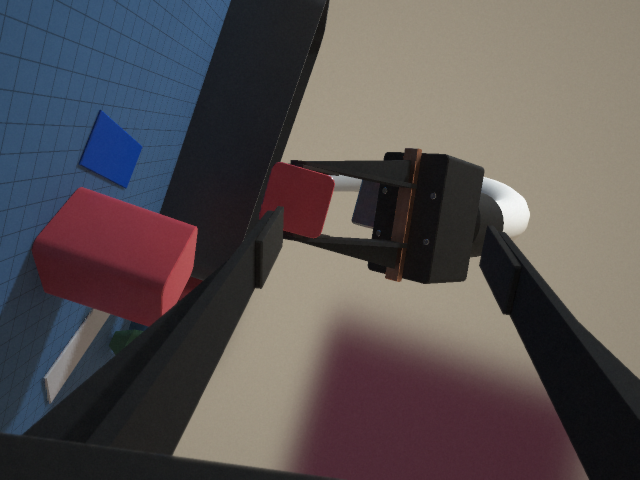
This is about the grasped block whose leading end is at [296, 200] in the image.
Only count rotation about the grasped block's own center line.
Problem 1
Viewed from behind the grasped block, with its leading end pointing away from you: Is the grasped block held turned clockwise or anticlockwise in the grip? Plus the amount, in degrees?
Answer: 8° anticlockwise
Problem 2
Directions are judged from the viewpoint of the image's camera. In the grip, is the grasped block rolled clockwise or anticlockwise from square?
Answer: Clockwise
